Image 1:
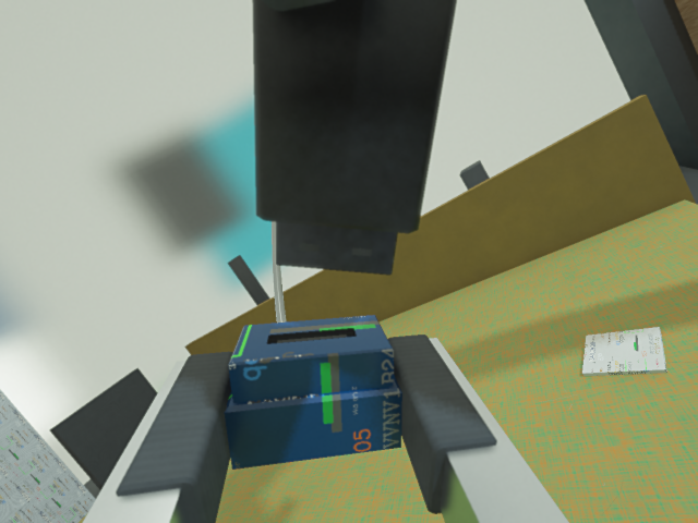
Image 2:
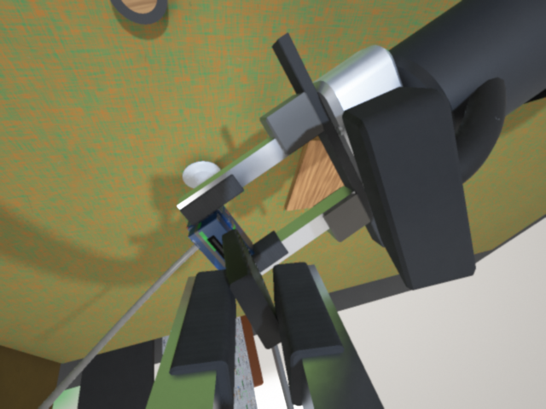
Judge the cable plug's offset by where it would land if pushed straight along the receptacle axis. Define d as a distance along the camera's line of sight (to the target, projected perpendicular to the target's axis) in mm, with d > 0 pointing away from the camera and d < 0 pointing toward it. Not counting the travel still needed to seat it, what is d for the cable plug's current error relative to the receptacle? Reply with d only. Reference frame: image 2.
-11
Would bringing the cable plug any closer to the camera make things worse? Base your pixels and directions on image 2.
Yes
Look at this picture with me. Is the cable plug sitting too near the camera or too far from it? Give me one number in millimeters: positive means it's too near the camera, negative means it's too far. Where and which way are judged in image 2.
+11 mm
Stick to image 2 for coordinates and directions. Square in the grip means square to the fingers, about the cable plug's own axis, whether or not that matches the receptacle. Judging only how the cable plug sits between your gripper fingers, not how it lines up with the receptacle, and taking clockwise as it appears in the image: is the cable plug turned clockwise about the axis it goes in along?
No
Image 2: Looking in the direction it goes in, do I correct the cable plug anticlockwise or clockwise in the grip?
clockwise
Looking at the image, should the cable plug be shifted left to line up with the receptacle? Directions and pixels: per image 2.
Yes
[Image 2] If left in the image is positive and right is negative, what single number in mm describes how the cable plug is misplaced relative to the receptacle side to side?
-9 mm
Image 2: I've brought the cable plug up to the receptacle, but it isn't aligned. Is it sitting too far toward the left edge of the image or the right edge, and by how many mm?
The right edge, 9 mm
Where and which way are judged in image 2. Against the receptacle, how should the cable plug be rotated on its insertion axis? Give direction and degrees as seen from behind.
Anticlockwise 9°
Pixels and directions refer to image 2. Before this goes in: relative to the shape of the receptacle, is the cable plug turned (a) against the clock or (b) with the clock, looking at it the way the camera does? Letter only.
b
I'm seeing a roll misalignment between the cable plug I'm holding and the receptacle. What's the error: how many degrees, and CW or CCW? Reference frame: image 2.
9° CW
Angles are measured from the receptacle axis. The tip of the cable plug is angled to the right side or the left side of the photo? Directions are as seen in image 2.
It is angled to the left side.
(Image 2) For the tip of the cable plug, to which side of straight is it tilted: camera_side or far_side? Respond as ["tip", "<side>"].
["tip", "far_side"]
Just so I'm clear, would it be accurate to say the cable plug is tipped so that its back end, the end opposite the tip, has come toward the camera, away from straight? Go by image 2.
Yes
